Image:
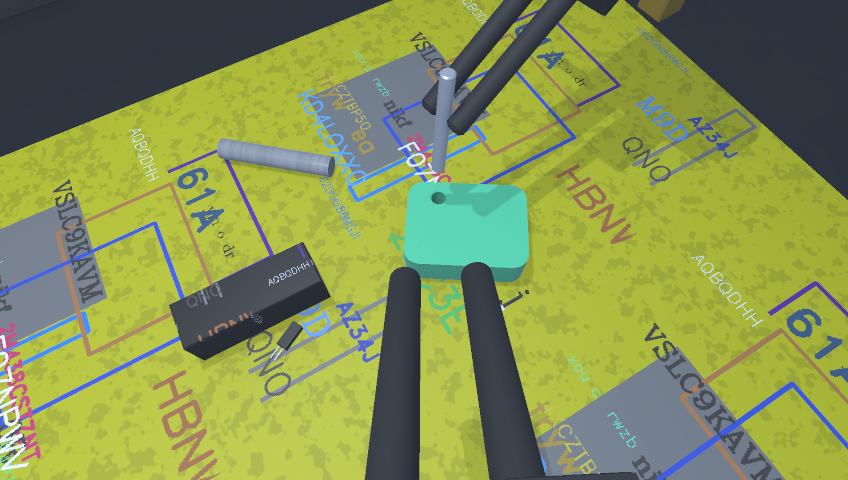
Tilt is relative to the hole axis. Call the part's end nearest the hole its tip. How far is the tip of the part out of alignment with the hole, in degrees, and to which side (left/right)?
3 degrees, left
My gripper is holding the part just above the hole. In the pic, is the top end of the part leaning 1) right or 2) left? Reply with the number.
1
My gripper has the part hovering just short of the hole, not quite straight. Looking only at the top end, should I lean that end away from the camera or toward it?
Toward the camera.
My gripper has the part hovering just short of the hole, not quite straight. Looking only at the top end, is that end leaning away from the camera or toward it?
Away from the camera.
